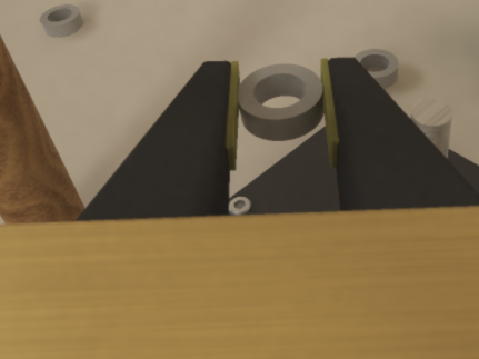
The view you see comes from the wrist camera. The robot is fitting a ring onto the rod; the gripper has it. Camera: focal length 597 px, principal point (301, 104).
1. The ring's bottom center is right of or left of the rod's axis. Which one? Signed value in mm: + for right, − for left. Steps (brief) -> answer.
Bottom at (282, 112), rod at (431, 112)
Gap along the axis ≈ 4.2 mm
Pushed straight on, it lands at (284, 127)
Its miss has a component of 147.3 px left
Scale that way ≈ 4.89 px/mm
Offset = 147.3 / 4.89 = 30.1 mm
So: -30.1

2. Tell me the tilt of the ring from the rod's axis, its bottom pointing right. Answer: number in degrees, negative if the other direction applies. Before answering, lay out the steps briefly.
Bottom at (282, 112)
10 mm back along its center line: (277, 73)
If it were straight, that would be at (277, 73)
The difference has a component of 0.1 px right
At about 5.22 px/mm, that's 0.1 / 5.22 = 0.0 mm
Its upper end leans asin(0.0 / 10) = 0° that way
So: 0

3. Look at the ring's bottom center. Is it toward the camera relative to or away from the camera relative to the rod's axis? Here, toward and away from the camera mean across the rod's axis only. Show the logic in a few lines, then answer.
Bottom at (282, 112), rod at (431, 112)
Gap along the axis ≈ 4.2 mm
Pushed straight on, it lands at (284, 127)
Its miss has a component of 12.4 px toward the camera
Scale that way ≈ 3.32 px/mm
Offset = 12.4 / 3.32 = 3.7 mm
So: Toward
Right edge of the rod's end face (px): (452, 111)
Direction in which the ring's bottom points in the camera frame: [0.08, 0.75, 0.66]
